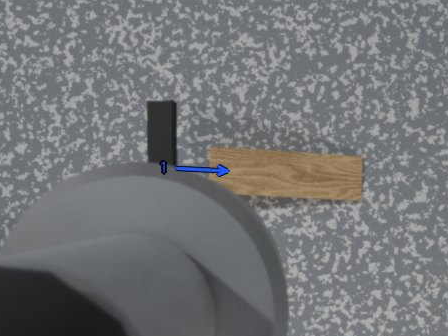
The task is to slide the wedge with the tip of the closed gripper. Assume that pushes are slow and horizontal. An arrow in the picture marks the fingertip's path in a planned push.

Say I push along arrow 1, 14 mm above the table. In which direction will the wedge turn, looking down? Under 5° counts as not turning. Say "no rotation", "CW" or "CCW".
no rotation
